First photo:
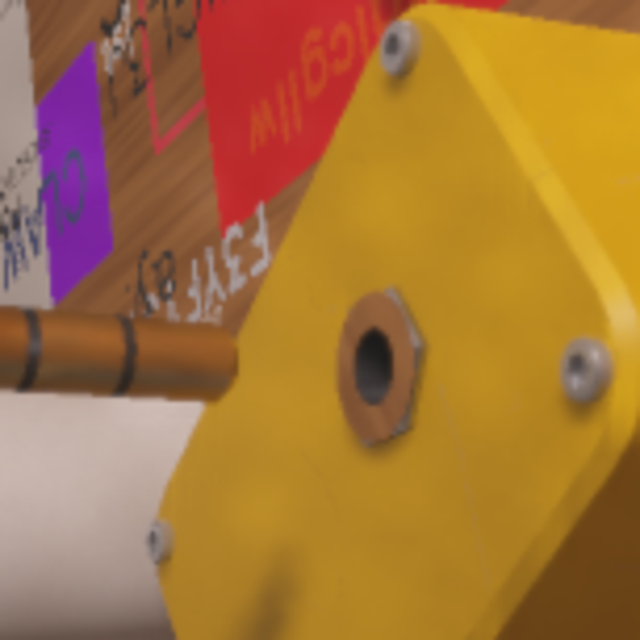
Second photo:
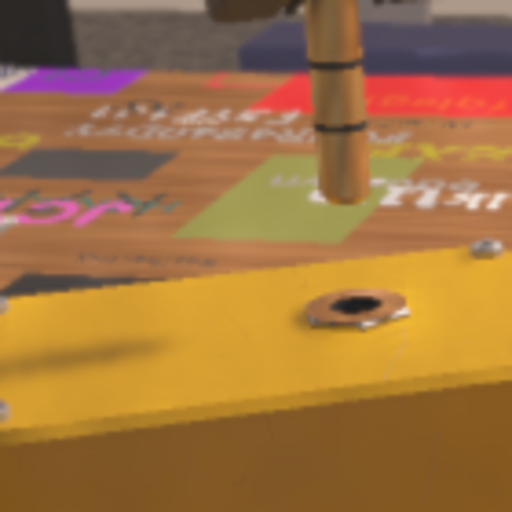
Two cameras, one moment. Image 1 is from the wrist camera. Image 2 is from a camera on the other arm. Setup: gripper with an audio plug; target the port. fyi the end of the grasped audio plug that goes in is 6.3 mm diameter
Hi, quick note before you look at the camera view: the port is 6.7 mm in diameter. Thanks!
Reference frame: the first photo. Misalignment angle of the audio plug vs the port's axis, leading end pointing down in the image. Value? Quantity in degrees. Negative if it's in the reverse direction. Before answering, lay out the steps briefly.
Leading end at [226, 364]
10 mm back along its center line: [108, 355]
If it were straight, that would be at [108, 361]
The difference has a component of 5.4 px up in the image
At about 13.08 px/mm, that's 5.4 / 13.08 = 0.4 mm
Its back end leans asin(0.4 / 10) = 2° that way, so its leading end points down in the image
Final answer: +2
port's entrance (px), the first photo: [373, 366]
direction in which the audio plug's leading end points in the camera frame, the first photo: [0.85, 0.07, 0.52]
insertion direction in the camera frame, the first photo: [0.85, 0.03, 0.53]
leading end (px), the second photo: [346, 200]
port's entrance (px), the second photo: [356, 305]
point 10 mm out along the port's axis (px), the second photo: [348, 228]
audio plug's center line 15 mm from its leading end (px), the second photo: [336, 78]
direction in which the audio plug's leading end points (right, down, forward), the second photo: [0.01, 0.92, 0.39]
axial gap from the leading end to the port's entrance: 13.6 mm
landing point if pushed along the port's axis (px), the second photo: [356, 305]
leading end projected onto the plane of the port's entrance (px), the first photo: [374, 367]
